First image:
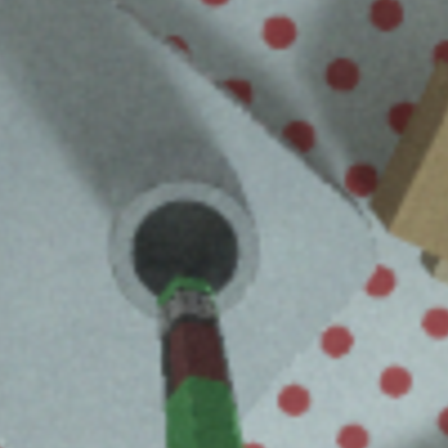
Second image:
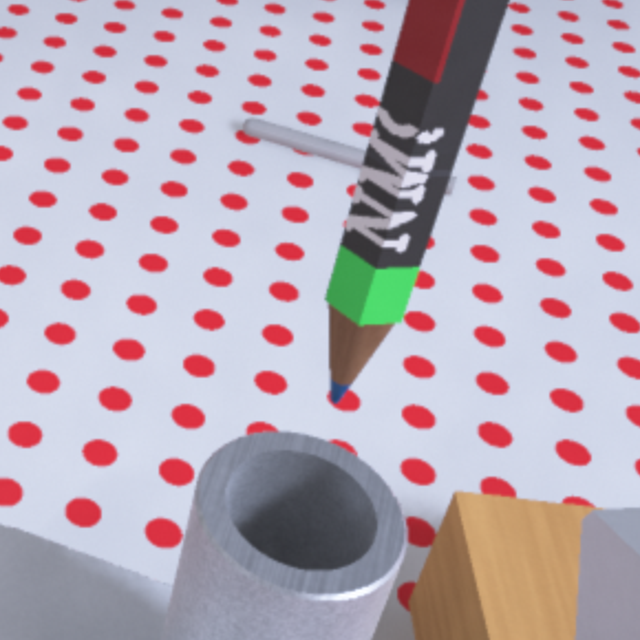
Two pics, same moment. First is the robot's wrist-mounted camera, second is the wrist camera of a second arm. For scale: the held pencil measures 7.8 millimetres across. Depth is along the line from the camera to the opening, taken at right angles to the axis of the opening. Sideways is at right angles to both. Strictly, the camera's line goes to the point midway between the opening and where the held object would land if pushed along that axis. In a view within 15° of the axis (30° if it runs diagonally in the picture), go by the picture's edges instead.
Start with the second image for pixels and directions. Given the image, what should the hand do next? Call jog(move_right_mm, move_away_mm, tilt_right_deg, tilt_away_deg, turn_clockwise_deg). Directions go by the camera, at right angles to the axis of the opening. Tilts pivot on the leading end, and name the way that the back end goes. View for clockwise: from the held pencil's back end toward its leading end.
jog(-0.1, 0.9, 0, 0, 0)
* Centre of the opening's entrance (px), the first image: x=185, y=252
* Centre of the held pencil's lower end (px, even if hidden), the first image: x=184, y=282
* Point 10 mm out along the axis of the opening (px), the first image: x=187, y=266
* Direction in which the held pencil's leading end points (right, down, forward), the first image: [0.02, -0.42, 0.91]
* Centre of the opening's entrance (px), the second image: x=300, y=507
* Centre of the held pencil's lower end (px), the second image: x=334, y=400
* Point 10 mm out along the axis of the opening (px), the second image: x=321, y=442
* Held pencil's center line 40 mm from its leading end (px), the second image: x=447, y=33
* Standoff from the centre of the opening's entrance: 17 mm
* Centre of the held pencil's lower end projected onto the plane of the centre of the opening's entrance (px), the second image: x=299, y=514
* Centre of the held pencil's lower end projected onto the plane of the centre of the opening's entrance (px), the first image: x=181, y=257
